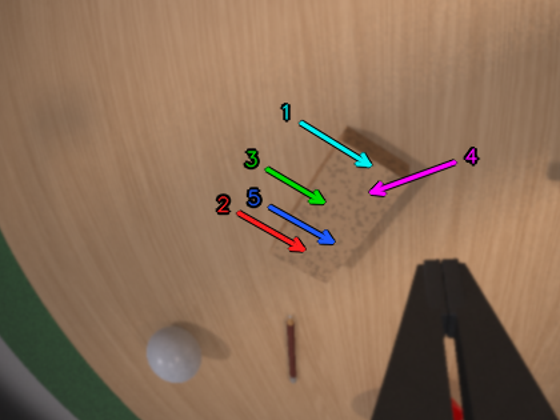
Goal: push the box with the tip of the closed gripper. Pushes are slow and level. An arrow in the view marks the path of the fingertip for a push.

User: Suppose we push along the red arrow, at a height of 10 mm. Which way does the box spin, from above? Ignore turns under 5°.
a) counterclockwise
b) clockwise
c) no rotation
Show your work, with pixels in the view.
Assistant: The push goes from [239, 213] to [302, 249].
In the view, it goes mostly right.
The center of mass is at [335, 211].
The push's line passes below the center of mass.
Pushing right, below the center of mass, turns it counterclockwise.
Answer: a
